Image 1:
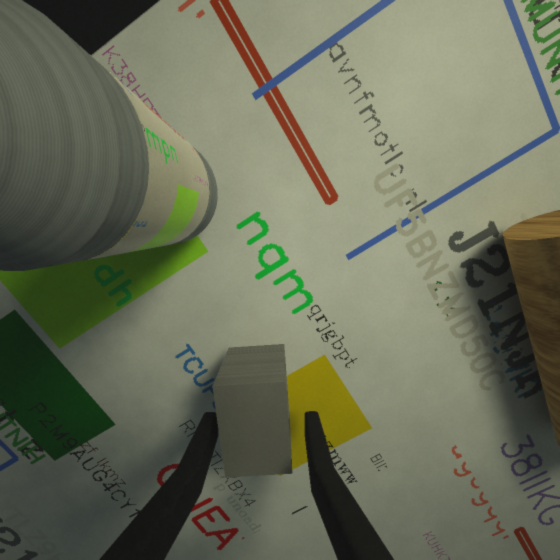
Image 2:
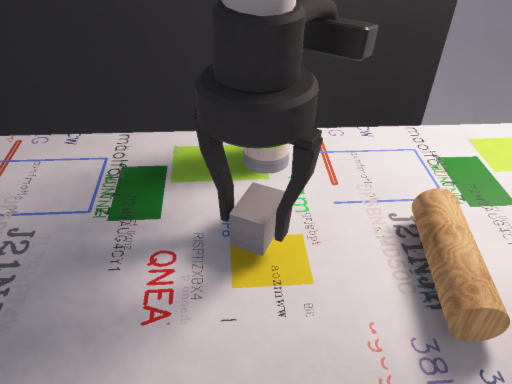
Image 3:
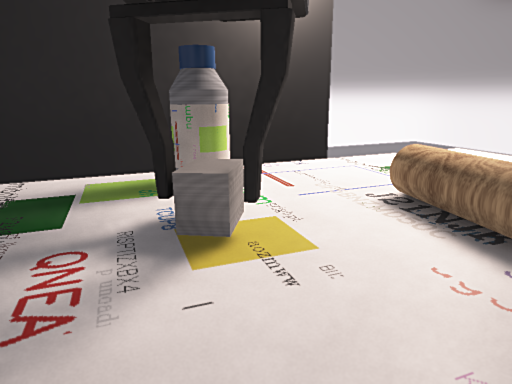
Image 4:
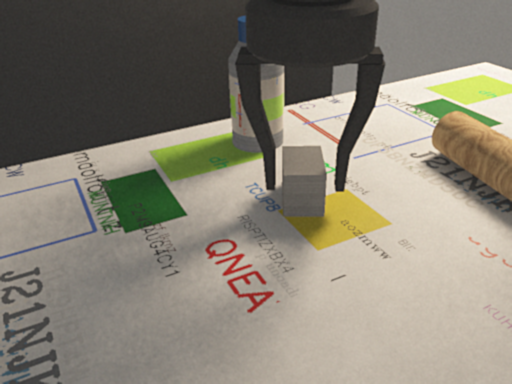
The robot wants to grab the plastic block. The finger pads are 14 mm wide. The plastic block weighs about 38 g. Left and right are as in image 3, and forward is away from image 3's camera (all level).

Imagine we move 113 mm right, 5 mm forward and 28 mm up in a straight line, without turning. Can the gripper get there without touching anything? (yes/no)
no
